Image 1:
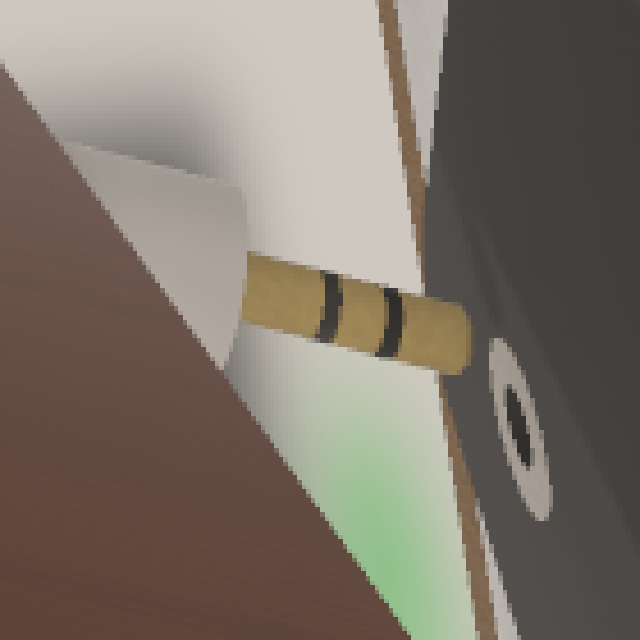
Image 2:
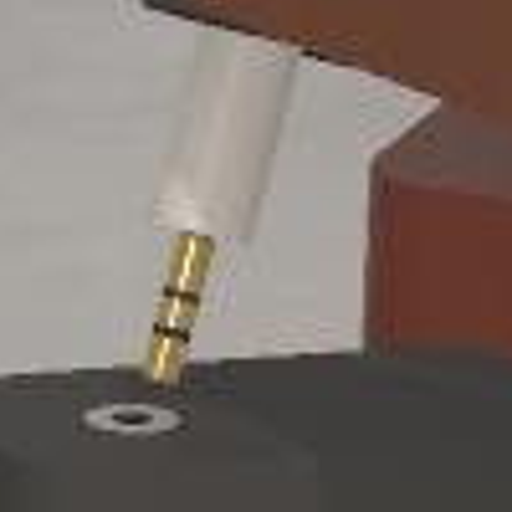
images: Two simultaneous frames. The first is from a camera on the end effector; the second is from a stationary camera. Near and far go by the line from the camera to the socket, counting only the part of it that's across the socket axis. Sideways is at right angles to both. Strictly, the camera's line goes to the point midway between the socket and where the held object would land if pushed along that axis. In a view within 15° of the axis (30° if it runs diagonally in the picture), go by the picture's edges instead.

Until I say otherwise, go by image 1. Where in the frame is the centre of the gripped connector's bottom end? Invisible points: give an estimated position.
(464, 342)
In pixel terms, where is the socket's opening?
(518, 426)
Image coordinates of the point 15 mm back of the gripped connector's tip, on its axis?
(203, 275)
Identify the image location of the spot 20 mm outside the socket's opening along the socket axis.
(157, 461)
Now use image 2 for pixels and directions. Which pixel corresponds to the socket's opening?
(132, 418)
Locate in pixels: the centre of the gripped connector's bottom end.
(158, 382)
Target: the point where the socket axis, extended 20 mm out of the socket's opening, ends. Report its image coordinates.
(140, 205)
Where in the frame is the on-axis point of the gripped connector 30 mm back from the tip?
(244, 65)
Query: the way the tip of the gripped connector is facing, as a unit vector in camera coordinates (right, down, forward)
[-0.25, 0.96, -0.11]
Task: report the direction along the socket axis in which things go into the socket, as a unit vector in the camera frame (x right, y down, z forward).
[-0.05, 0.98, 0.18]
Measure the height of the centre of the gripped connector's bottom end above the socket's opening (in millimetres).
2 mm
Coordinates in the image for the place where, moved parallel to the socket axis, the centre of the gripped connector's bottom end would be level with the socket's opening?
(157, 406)
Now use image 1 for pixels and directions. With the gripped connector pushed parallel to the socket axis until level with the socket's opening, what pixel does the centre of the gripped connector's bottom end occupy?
(506, 338)
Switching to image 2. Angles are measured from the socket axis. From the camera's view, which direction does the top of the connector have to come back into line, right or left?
Left
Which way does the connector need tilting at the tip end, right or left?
Right
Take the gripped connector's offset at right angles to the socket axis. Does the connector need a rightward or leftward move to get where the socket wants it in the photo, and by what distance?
Leftward, 2 mm
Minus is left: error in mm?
2 mm
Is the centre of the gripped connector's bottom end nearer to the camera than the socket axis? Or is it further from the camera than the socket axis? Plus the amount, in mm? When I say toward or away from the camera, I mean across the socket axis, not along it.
Further, 4 mm
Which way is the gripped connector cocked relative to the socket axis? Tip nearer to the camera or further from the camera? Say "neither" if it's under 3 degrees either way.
Nearer
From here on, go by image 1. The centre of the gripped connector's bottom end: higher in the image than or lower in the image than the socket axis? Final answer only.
Higher
